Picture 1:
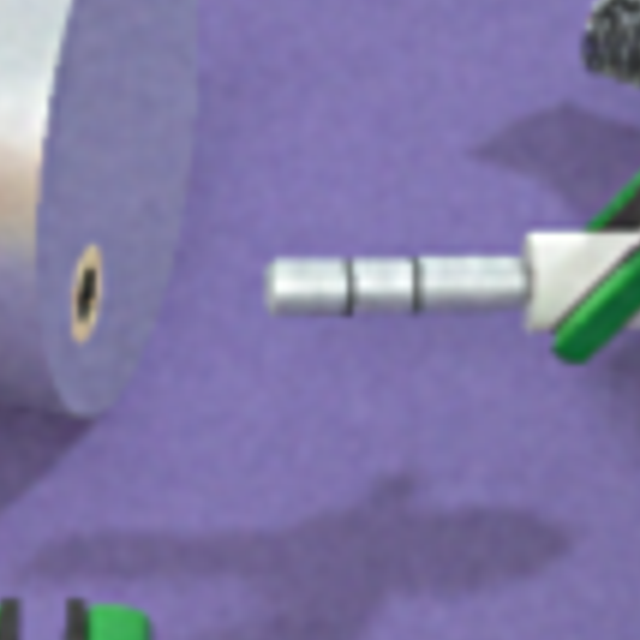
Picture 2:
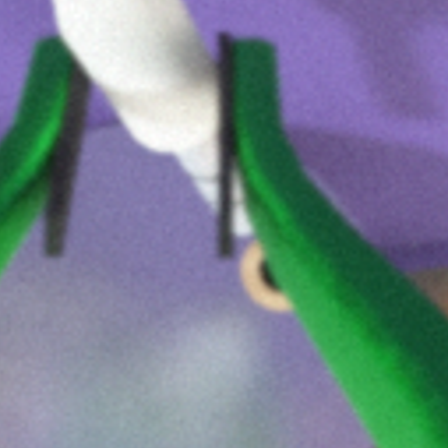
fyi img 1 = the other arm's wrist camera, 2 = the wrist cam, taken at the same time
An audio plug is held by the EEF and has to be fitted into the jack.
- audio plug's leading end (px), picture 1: [265, 289]
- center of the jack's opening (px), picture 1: [86, 294]
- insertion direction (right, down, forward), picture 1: [-0.95, -0.17, 0.26]
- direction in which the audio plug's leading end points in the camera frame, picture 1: [-1.00, 0.02, 0.05]
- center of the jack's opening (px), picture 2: [282, 270]
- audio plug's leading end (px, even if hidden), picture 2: [247, 213]
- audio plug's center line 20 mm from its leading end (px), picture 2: [202, 143]
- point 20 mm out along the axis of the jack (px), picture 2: [291, 210]
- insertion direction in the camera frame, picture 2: [-0.01, 0.56, 0.83]
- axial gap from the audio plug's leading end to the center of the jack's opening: 19.9 mm
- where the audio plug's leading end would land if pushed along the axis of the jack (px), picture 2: [242, 272]
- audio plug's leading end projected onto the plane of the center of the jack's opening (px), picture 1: [101, 265]
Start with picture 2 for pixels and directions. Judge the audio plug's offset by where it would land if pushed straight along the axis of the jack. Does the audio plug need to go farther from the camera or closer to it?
Farther from the camera, by 1.0 mm.
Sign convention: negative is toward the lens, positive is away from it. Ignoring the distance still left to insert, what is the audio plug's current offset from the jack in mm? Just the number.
-1.0
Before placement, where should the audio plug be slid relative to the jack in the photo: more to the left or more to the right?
It should be slid more to the right.
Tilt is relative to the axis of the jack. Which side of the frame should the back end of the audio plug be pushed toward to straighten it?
Right
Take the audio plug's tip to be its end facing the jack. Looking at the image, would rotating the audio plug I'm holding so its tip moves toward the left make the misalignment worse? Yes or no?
No
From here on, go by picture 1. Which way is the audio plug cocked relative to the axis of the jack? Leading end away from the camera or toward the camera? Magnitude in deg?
toward, 13 deg
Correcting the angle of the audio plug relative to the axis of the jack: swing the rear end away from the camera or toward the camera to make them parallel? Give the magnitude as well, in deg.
toward, 13 deg
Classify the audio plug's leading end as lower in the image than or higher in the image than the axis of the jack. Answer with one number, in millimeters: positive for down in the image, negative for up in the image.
-3.5
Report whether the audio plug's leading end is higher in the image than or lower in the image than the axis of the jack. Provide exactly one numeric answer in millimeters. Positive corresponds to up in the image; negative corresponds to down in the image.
3.5
